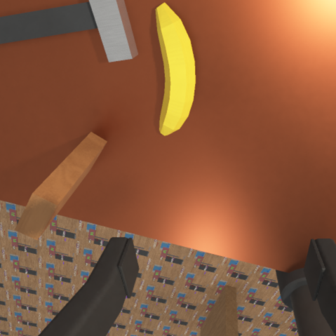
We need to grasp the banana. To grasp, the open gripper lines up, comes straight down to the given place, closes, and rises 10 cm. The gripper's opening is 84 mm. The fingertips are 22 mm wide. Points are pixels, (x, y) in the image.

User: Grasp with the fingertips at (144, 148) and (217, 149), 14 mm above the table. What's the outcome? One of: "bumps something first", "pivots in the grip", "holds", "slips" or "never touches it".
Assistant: never touches it
